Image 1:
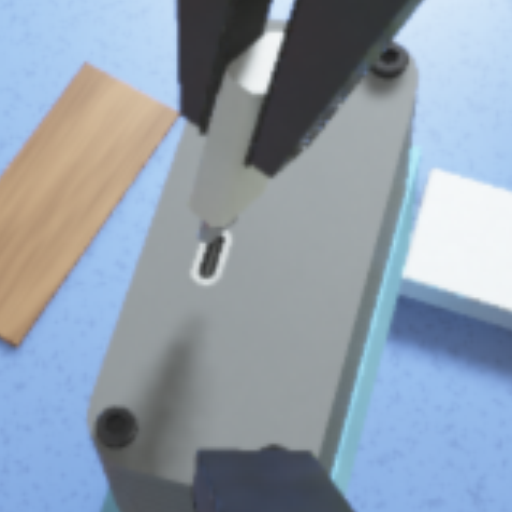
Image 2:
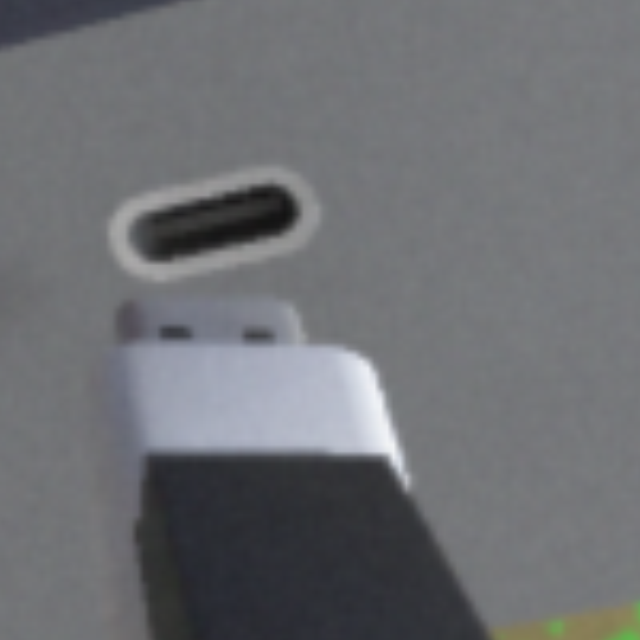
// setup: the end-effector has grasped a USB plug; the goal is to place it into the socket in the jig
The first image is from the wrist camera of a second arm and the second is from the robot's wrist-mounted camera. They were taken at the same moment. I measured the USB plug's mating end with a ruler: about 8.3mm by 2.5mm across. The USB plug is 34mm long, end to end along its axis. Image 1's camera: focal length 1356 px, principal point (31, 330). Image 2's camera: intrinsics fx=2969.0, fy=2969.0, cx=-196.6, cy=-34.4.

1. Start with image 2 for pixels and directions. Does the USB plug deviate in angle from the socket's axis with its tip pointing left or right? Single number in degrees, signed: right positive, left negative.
-17

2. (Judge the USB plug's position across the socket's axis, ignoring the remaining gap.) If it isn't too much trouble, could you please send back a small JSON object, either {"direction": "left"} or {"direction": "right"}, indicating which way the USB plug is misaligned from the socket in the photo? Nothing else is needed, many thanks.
{"direction": "right"}

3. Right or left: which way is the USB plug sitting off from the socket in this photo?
right

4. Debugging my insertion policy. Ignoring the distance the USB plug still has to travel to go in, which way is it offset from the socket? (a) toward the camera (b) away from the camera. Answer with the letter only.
b

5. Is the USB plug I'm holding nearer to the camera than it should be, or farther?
It's farther than it should be.

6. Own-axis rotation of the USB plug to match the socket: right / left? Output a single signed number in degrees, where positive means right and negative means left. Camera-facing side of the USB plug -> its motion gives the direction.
-23

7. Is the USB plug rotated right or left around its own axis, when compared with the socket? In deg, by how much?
23° right

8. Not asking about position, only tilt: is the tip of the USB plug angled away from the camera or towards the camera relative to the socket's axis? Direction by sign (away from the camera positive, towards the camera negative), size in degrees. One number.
-2
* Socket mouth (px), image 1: (211, 255)
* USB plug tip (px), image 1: (217, 228)
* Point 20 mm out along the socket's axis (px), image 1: (202, 185)
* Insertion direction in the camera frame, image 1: [0.18, 0.45, 0.88]
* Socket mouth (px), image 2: (213, 223)
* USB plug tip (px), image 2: (205, 318)
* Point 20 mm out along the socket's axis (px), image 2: (142, 411)
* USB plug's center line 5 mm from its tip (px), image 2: (219, 379)
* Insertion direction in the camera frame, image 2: [0.27, -0.31, 0.91]
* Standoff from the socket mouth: 8.1 mm
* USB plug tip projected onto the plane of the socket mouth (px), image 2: (230, 247)
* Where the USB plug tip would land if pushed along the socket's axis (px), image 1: (220, 255)

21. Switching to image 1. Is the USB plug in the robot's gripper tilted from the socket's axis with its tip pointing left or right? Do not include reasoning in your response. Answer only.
Left

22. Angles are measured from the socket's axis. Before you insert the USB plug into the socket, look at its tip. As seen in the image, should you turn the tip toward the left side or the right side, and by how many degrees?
The right side, 15 degrees
